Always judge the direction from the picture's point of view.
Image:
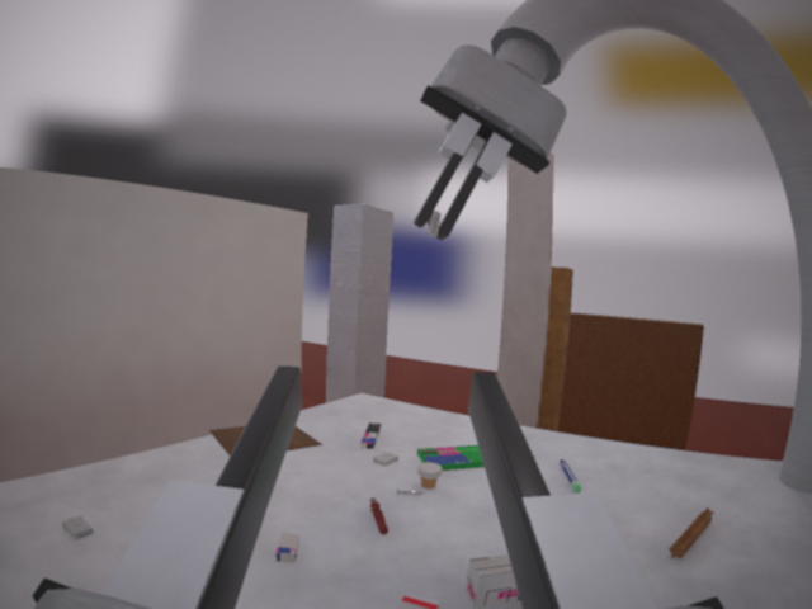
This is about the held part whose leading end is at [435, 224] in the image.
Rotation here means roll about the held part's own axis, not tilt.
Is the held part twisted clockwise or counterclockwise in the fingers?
Counterclockwise
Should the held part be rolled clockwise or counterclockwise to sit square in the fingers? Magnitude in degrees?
Clockwise, 19.8 deg
